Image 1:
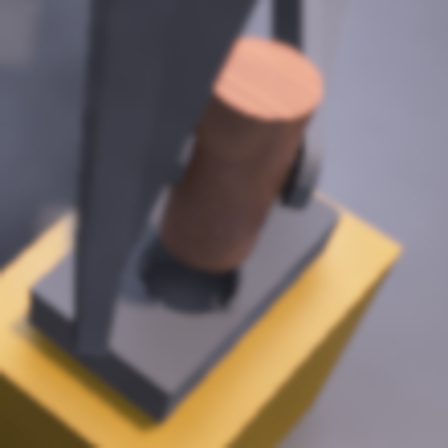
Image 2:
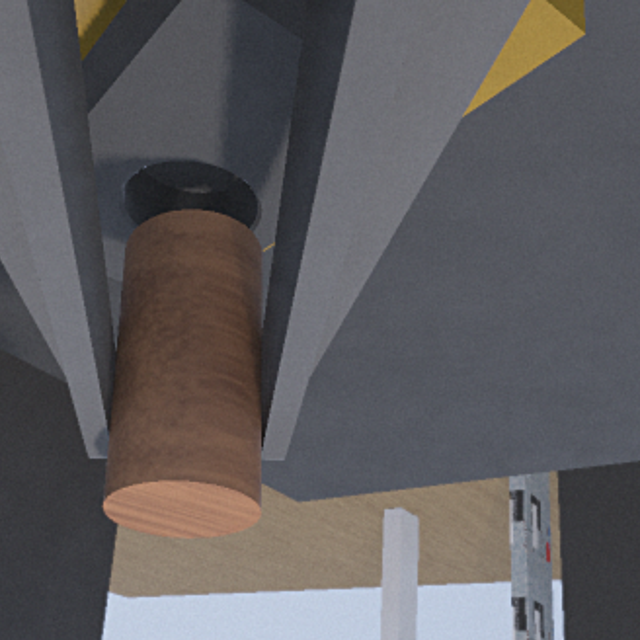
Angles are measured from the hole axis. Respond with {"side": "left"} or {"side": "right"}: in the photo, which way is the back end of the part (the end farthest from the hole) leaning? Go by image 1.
{"side": "right"}
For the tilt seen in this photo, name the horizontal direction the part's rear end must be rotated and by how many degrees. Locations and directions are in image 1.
Left, 3°
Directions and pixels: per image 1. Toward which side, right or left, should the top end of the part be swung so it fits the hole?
left
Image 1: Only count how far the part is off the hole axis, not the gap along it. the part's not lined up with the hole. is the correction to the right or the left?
to the left
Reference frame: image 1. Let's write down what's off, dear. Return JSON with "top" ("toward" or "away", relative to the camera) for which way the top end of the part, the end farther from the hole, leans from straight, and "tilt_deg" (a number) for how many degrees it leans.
{"top": "away", "tilt_deg": 6}
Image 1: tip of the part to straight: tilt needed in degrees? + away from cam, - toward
+6°
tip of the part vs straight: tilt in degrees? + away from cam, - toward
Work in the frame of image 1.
-6°
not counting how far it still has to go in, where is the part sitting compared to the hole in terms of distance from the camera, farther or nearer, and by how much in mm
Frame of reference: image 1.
farther, 4 mm
